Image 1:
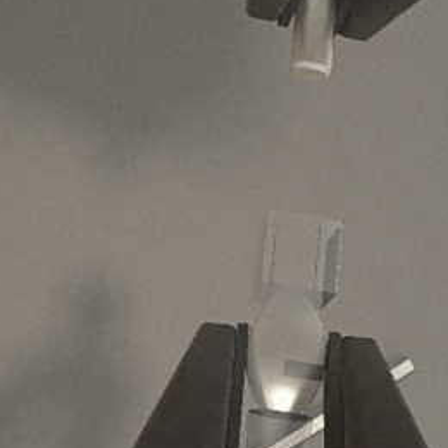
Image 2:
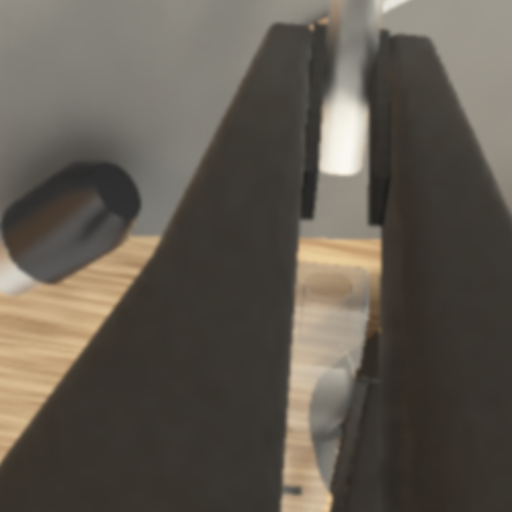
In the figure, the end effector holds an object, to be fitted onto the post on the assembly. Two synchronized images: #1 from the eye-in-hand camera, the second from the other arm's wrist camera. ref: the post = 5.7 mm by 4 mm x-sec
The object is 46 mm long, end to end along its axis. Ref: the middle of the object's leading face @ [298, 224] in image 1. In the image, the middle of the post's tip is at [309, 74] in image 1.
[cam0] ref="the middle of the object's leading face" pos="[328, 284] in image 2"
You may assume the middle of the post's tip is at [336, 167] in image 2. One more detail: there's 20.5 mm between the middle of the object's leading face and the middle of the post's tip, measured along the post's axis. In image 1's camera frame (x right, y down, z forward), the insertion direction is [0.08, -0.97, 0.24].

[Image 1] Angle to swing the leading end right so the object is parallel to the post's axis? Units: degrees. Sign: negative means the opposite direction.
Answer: -1
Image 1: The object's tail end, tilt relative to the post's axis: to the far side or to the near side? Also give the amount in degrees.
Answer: 2 degrees to the far side
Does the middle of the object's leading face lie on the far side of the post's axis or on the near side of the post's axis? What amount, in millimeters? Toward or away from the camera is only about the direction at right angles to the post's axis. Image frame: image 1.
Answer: 3.7 mm to the far side
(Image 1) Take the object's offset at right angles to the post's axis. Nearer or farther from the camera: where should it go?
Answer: nearer
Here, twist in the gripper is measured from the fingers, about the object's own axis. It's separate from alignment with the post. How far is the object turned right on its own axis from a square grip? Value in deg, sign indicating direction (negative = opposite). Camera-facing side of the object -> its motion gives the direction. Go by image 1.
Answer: +10
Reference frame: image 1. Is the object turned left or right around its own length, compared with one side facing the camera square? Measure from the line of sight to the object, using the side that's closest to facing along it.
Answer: Right
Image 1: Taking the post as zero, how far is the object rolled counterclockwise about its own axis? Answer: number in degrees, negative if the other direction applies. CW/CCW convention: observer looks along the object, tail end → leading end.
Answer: 0
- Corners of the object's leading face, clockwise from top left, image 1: [269, 205], [343, 219], [325, 241], [254, 228]
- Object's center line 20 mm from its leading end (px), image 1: [285, 365]
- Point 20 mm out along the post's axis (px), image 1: [298, 209]
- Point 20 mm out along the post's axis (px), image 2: [320, 299]
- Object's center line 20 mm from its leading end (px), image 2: [314, 394]
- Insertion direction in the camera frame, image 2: [0.08, -0.81, -0.58]
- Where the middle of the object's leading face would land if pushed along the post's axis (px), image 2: [345, 150]
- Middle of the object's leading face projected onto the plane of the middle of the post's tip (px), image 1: [309, 88]
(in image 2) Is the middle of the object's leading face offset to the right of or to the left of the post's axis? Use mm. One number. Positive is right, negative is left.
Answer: +0.8
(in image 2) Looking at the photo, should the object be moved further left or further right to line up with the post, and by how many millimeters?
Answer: Further left, 0.8 mm
